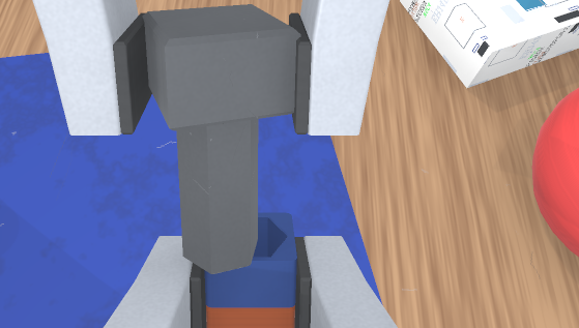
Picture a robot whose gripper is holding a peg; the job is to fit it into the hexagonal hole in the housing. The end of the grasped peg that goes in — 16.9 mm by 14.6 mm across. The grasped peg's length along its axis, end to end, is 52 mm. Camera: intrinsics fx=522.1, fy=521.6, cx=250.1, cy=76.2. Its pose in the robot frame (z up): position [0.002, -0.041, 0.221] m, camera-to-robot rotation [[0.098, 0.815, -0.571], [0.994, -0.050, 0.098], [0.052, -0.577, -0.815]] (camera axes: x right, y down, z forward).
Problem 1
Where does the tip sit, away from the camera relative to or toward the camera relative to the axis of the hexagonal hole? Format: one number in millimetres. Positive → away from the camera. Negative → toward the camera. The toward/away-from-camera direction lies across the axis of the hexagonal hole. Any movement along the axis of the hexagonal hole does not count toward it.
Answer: -7.3

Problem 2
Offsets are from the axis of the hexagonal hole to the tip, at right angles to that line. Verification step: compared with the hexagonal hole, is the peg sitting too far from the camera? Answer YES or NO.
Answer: NO

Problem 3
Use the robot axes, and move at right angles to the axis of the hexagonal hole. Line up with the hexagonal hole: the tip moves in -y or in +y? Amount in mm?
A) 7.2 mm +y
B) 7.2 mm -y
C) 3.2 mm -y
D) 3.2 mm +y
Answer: A

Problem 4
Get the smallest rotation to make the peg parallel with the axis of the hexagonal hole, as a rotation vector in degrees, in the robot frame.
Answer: [0, 0, 0]

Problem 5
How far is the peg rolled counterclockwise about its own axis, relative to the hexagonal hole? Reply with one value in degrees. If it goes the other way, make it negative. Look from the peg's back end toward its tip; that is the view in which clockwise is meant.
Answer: 19

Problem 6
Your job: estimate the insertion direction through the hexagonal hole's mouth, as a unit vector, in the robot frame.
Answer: [0.58, -0.01, -0.82]

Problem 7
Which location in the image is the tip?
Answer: (221, 251)

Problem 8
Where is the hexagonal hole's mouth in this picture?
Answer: (250, 235)

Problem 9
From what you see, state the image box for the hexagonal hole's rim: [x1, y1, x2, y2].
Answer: [215, 216, 285, 256]

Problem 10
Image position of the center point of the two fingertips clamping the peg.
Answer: (218, 110)

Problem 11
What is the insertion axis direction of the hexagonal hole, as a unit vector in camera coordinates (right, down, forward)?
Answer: [0.00, 0.94, 0.33]

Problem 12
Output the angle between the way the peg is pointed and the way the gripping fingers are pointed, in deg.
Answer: 0°

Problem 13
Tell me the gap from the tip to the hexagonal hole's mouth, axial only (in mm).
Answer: 1.3 mm

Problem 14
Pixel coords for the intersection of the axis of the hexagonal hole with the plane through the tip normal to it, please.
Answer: (250, 230)

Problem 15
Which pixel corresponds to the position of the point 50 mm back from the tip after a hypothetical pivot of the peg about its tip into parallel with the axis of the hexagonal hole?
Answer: (216, 28)

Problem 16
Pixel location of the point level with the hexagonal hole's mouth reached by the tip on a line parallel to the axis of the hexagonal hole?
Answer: (221, 256)
